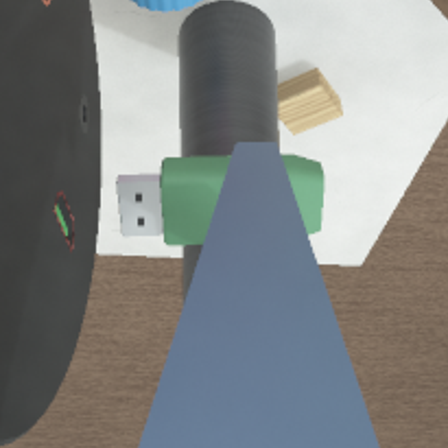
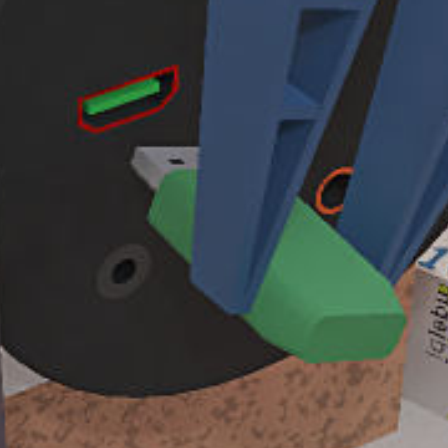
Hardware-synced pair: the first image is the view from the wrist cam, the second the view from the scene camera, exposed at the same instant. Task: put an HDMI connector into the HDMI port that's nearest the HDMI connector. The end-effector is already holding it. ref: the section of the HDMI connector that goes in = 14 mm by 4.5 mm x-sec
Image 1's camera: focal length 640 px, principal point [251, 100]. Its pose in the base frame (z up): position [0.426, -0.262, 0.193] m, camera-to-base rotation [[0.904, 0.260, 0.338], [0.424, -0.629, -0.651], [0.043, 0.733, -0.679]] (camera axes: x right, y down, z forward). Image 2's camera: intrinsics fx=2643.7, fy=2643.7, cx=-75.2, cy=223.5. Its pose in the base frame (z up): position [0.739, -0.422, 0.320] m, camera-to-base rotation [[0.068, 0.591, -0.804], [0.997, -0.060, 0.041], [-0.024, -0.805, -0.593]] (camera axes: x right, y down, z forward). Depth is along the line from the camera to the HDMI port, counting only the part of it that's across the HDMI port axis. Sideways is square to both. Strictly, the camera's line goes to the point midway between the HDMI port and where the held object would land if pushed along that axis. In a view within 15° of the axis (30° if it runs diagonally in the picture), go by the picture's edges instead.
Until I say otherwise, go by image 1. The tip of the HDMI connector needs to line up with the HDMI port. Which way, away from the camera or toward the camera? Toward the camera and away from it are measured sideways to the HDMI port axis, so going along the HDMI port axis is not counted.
Toward

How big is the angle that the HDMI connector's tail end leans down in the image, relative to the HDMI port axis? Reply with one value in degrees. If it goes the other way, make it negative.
0

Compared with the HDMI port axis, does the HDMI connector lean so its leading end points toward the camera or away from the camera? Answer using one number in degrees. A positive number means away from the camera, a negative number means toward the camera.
-2

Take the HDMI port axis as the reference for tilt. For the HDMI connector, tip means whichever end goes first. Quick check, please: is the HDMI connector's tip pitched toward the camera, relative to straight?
Yes

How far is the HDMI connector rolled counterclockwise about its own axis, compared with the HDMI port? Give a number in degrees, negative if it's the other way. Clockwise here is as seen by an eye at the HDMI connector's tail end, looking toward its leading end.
-19

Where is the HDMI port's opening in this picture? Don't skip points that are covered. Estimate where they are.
[65, 219]

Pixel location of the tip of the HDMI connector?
[120, 203]

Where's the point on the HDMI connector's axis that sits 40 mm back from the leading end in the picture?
[309, 197]

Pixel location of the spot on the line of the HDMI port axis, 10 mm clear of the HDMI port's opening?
[114, 216]

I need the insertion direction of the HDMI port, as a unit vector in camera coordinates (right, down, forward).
[-1.00, 0.04, -0.02]

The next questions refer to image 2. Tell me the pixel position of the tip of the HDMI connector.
[172, 159]

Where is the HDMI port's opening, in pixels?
[127, 101]

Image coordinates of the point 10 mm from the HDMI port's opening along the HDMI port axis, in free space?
[169, 137]

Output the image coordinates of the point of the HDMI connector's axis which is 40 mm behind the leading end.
[344, 327]

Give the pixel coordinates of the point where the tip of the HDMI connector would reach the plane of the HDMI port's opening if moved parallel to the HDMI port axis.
[127, 120]

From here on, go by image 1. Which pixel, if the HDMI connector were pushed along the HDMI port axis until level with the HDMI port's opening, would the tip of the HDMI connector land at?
[67, 205]

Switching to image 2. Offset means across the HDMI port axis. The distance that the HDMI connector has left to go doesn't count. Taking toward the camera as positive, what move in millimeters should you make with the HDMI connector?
2.5 mm

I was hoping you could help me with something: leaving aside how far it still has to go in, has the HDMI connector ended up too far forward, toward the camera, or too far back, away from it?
back
